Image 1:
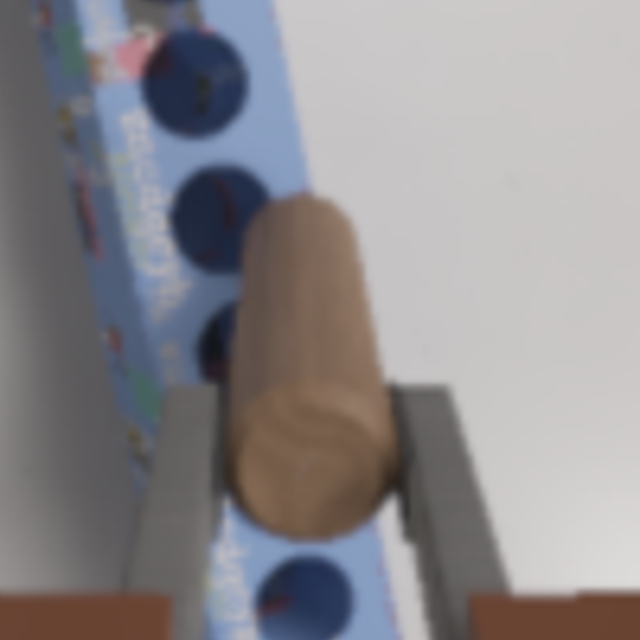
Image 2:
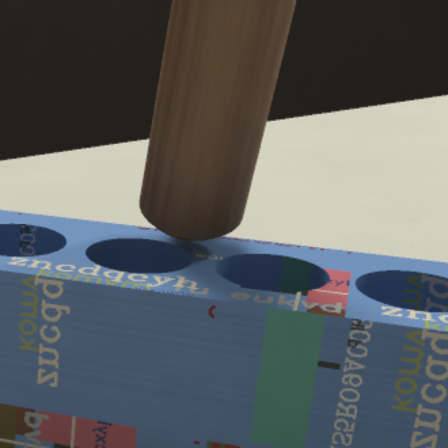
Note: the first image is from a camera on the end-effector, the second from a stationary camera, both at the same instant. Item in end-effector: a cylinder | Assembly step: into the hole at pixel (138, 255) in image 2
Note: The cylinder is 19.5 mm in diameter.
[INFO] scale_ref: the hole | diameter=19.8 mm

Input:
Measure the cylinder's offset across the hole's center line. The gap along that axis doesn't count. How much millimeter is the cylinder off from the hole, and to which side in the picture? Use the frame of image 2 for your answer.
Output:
8.6 mm to the right
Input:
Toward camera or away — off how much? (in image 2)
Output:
10.4 mm away from the camera.
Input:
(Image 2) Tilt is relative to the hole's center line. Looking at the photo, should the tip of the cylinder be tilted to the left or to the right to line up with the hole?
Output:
To the right.
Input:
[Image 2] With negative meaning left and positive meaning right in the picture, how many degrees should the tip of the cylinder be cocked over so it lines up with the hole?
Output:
4°
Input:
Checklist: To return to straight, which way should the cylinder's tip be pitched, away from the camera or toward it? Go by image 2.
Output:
The tip should be pitched 20° toward the camera.
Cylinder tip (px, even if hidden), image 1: [301, 245]
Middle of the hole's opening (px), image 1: [222, 219]
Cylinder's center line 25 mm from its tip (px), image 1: [303, 282]
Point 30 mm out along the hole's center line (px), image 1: [273, 226]
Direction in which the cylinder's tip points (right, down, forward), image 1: [0.00, -0.24, 0.97]
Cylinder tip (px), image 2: [189, 215]
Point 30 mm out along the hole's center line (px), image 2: [152, 95]
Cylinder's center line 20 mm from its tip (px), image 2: [207, 128]
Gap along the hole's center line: 5.2 mm
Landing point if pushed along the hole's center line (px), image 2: [186, 241]
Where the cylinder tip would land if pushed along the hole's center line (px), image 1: [292, 243]
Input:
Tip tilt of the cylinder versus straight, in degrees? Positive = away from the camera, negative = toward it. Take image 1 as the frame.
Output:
+16°
